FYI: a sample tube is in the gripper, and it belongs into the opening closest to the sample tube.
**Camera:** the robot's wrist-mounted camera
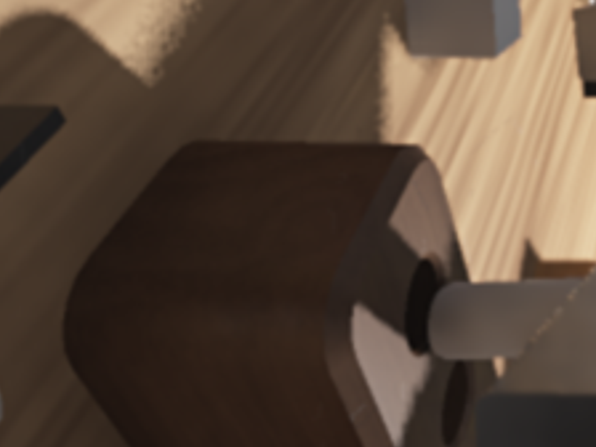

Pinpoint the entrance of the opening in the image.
[426, 303]
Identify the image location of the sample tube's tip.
[444, 320]
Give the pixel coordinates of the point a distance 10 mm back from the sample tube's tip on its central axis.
[527, 318]
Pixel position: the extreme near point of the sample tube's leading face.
[428, 321]
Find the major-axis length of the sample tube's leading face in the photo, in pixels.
70
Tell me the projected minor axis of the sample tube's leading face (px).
31
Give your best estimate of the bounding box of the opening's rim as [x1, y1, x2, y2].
[407, 257, 443, 350]
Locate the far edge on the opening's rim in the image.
[442, 304]
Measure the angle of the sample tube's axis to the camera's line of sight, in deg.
64
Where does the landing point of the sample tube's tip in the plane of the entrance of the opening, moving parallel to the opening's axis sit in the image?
[439, 320]
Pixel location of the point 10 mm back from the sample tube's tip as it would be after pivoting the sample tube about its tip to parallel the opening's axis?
[530, 321]
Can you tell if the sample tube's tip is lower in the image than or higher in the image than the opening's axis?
lower
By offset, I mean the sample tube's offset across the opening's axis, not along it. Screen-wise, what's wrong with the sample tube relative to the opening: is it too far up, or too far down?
It's too far down on the screen.
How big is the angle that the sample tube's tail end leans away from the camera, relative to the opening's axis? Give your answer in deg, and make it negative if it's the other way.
-7
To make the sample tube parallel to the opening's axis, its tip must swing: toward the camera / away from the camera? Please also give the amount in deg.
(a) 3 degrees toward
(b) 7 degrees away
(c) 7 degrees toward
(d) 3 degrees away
c
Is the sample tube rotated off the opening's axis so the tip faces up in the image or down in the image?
down
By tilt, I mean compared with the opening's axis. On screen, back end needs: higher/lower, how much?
Lower, 2°
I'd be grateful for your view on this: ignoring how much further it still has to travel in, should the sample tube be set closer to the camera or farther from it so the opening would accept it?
closer
